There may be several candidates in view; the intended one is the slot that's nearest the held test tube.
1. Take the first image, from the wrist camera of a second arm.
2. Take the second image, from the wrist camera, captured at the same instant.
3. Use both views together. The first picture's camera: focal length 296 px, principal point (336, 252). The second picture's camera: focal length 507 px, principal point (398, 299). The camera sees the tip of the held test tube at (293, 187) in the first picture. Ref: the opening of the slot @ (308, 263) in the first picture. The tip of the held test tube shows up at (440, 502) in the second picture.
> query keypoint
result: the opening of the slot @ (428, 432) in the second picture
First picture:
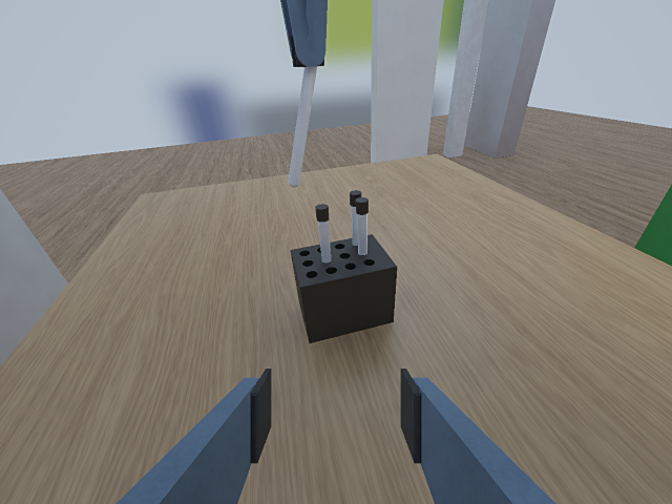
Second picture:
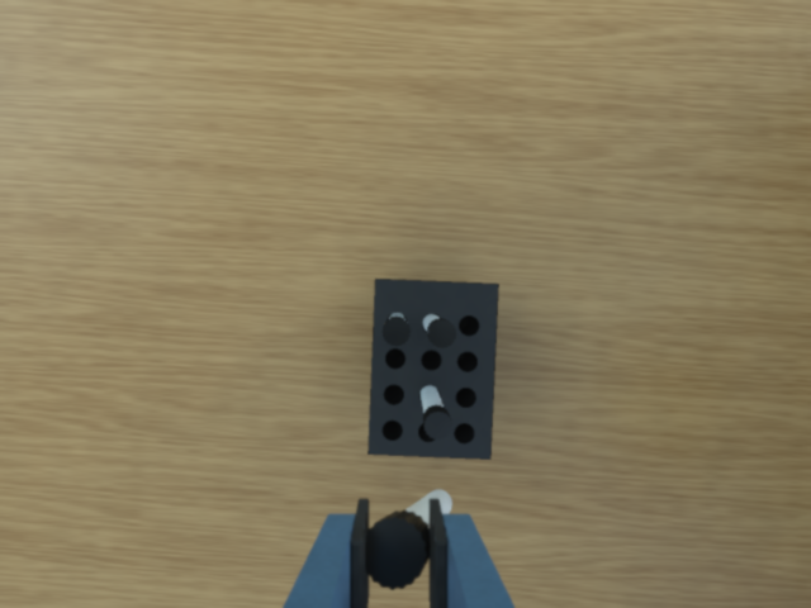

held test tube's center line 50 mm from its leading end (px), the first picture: (304, 113)
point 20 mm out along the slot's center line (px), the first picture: (305, 243)
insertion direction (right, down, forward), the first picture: [0.06, 0.83, 0.55]
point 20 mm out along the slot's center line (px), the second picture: (431, 445)
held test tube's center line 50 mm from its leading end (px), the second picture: (422, 521)
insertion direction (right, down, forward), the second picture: [0.00, -0.02, 1.00]
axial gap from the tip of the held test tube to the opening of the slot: 69 mm
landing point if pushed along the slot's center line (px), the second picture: (427, 439)
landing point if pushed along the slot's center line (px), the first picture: (304, 264)
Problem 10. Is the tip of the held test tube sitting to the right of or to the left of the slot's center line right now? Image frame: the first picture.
left
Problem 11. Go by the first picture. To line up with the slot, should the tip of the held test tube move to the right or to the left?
right
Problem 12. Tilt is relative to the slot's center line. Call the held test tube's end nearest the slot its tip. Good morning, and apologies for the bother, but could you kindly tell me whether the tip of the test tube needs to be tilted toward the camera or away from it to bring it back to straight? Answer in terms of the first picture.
Away
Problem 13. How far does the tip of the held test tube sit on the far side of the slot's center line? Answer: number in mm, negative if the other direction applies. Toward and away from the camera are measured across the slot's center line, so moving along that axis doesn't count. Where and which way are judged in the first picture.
0
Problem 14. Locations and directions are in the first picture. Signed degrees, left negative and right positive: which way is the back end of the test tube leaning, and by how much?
+17°
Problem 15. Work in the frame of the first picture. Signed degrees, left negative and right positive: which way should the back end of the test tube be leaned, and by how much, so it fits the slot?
-17°
